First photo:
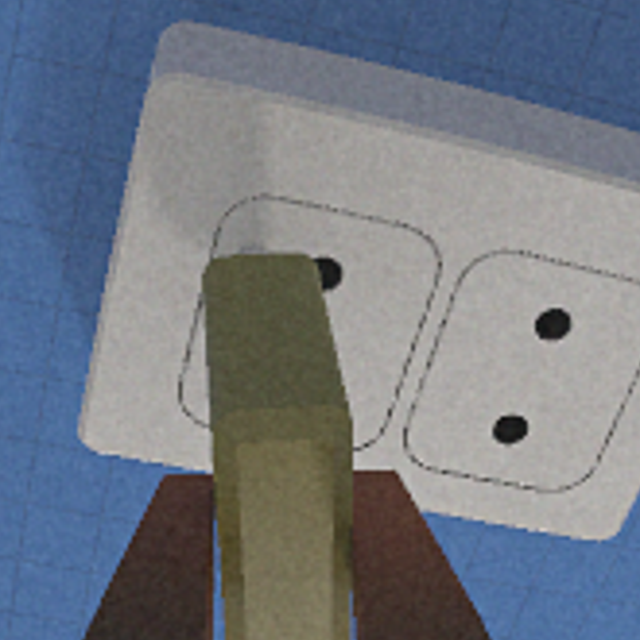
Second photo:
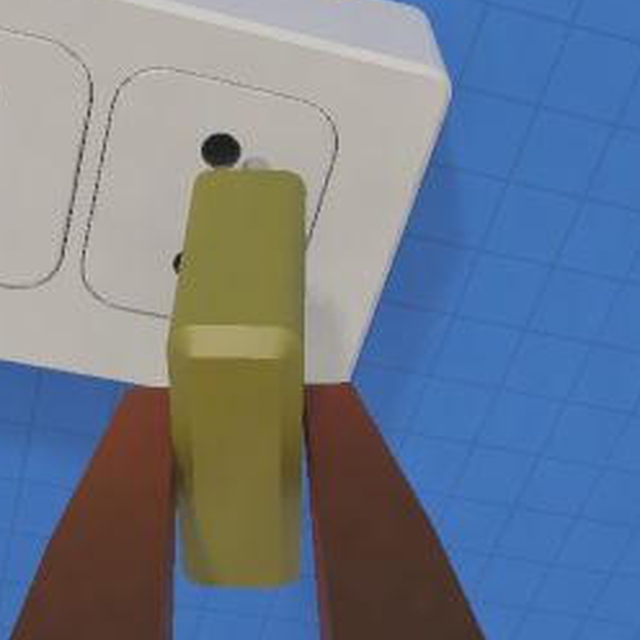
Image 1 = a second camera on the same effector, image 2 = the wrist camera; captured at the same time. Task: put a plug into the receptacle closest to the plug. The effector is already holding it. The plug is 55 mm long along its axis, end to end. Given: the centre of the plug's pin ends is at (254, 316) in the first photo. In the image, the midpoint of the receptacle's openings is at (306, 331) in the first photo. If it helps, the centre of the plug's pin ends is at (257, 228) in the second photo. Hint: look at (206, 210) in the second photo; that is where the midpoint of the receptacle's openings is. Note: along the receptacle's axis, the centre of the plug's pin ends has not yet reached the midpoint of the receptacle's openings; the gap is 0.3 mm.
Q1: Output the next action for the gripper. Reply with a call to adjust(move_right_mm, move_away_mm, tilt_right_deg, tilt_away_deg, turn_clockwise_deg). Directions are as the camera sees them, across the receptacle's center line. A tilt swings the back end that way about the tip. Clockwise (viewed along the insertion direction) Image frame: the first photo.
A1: adjust(7.3, 3.0, -4, 0, 15)
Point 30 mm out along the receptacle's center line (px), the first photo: (313, 455)
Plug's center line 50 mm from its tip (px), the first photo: (283, 540)
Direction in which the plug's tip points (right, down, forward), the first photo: [-0.14, -0.60, 0.79]
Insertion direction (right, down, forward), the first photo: [-0.08, -0.60, 0.79]
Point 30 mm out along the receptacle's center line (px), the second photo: (204, 328)
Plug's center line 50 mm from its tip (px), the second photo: (239, 451)
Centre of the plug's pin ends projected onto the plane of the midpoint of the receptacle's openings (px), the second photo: (257, 227)
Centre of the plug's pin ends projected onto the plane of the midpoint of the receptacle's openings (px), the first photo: (254, 315)
